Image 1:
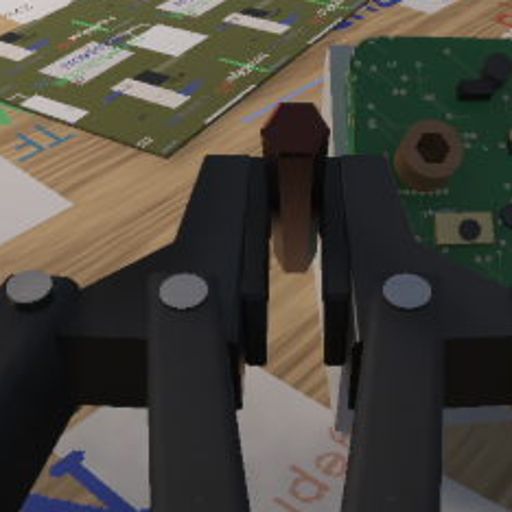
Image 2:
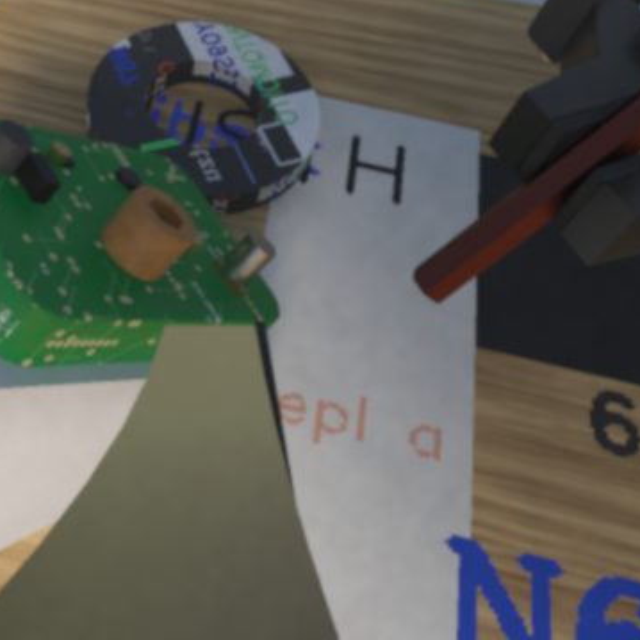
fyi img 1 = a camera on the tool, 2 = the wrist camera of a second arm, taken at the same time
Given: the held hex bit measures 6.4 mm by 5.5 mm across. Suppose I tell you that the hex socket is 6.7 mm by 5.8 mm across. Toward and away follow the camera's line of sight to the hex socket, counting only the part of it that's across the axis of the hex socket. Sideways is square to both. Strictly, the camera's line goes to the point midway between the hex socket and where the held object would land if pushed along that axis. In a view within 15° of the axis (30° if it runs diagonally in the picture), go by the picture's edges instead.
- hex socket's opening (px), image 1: [433, 148]
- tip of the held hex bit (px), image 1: [295, 255]
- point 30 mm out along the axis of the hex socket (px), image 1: [477, 78]
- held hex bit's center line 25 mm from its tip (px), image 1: [295, 211]
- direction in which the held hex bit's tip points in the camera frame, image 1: [0.00, 0.37, 0.93]
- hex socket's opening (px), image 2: [166, 213]
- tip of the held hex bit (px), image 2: [424, 287]
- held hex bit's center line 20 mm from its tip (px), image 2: [538, 199]
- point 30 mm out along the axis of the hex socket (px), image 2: [303, 61]
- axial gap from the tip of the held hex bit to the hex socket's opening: 16.0 mm
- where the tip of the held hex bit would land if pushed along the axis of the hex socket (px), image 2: [348, 355]
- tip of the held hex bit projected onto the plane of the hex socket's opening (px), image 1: [289, 276]
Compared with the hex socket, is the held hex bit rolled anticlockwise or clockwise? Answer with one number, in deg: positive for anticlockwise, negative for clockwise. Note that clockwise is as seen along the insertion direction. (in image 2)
-1.5
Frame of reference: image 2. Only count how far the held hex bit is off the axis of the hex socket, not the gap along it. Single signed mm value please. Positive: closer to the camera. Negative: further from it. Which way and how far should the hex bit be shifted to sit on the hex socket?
10.6
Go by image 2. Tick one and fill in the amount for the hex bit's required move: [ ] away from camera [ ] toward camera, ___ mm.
Toward camera, 10.6 mm
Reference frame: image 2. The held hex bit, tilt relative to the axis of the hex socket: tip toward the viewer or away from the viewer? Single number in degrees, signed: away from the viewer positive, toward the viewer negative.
1.4
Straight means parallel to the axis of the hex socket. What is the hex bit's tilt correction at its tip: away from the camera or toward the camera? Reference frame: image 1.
The tip needs 2.0° toward the camera.
